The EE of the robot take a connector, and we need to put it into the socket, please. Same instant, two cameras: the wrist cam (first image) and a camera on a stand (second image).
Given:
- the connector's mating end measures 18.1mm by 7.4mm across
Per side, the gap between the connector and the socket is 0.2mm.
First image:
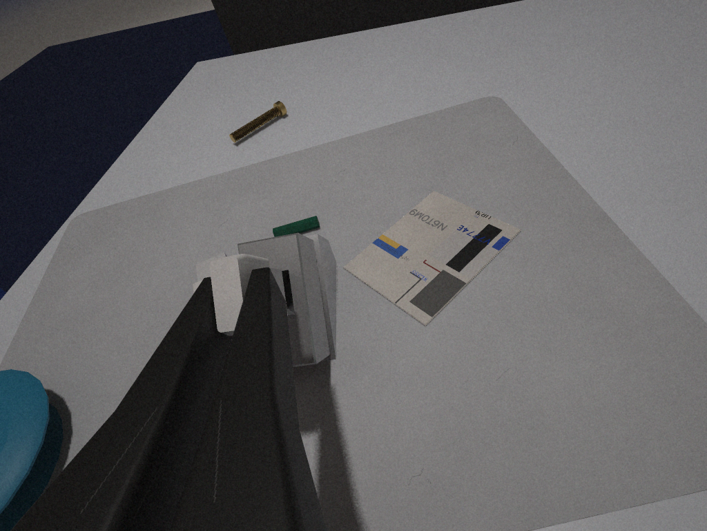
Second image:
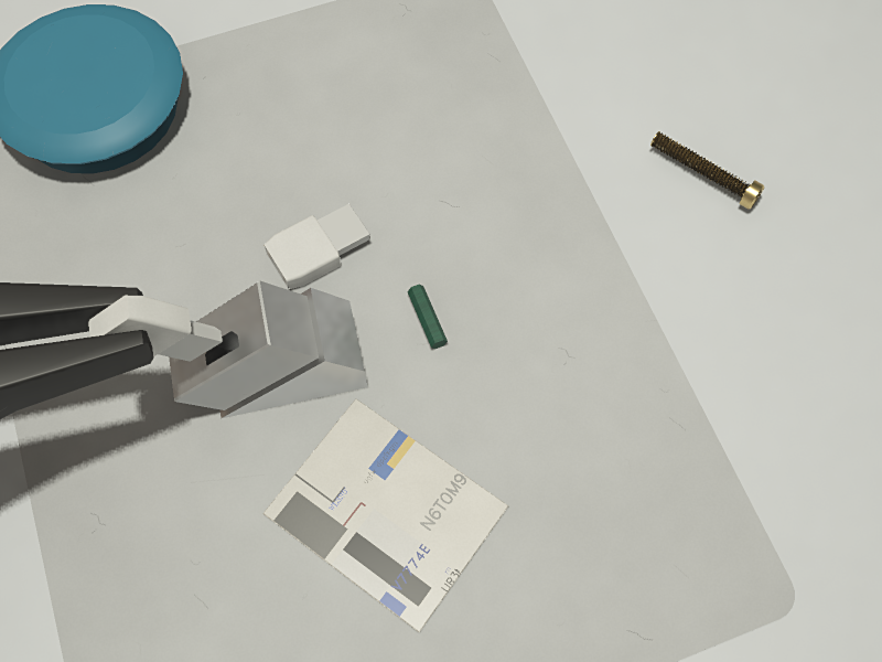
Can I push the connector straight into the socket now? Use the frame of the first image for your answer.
Yes. It's lined up and straight, so guide it straight in.
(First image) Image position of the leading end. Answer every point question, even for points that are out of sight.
(275, 293)
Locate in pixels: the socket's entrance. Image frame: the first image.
(282, 293)
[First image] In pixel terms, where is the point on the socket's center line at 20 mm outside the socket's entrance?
(264, 293)
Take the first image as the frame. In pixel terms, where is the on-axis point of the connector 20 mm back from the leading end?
(256, 294)
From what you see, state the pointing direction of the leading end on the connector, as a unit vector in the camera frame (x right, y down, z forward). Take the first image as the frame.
[0.16, 0.06, 0.99]
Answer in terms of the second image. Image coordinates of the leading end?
(205, 342)
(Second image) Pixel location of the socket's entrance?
(221, 347)
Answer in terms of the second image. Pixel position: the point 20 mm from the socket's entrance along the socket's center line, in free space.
(178, 336)
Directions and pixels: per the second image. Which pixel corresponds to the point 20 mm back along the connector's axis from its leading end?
(160, 332)
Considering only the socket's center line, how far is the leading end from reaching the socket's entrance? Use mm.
8 mm
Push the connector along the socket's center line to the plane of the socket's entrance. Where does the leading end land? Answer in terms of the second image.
(221, 346)
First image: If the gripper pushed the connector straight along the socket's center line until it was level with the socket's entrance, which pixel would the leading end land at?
(282, 293)
